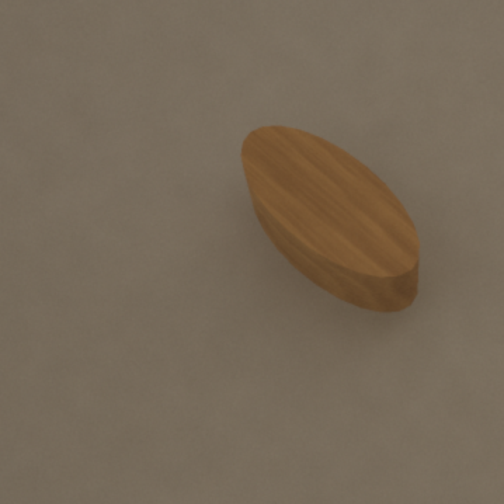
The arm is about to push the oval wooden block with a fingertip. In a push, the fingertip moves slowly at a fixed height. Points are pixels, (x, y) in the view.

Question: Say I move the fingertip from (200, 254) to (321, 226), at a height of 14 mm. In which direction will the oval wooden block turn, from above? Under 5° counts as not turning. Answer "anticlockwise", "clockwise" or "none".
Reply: none
